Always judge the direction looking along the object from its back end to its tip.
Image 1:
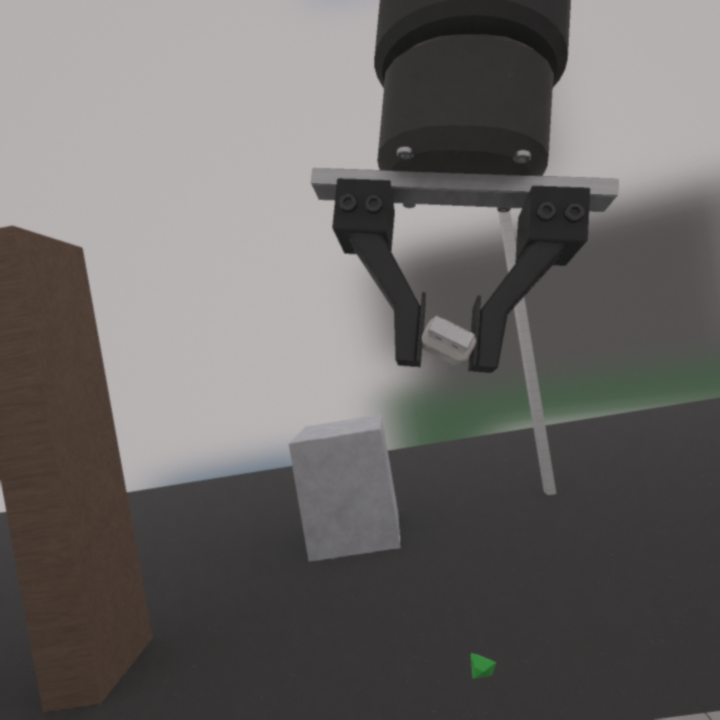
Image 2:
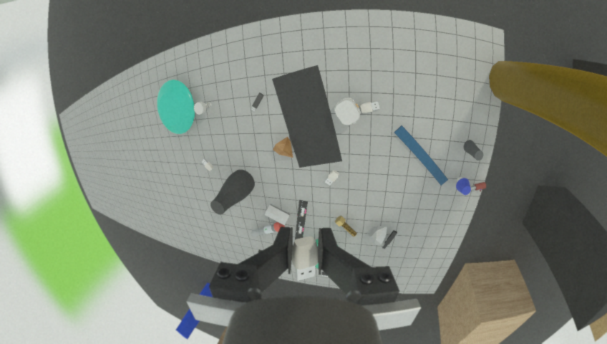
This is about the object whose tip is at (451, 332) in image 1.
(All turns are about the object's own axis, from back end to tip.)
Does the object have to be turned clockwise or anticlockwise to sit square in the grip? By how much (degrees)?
22° clockwise

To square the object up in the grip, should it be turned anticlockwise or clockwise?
Clockwise

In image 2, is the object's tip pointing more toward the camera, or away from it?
Away
